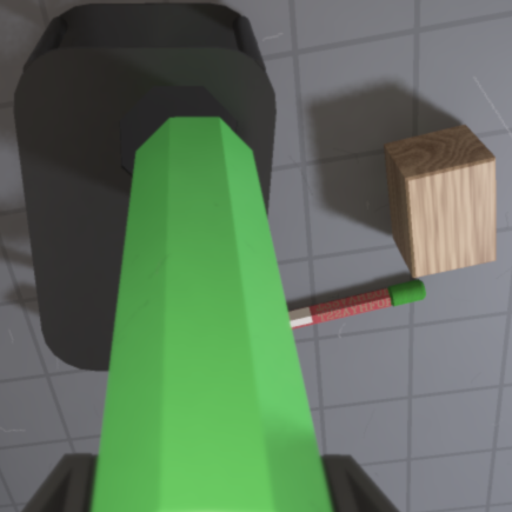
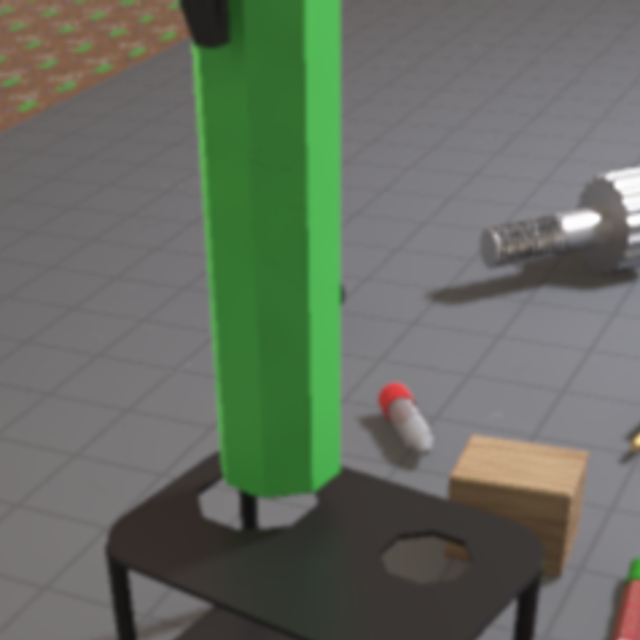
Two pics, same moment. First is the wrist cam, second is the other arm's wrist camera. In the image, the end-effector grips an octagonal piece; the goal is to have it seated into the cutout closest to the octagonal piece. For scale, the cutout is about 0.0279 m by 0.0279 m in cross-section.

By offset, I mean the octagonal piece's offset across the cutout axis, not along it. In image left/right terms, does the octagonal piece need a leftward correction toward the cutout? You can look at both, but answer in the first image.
Yes

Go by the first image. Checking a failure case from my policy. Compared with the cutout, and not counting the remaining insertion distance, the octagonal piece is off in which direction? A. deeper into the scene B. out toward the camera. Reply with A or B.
A

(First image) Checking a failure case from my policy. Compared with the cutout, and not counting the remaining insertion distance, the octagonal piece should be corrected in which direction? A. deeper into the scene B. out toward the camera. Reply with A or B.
B
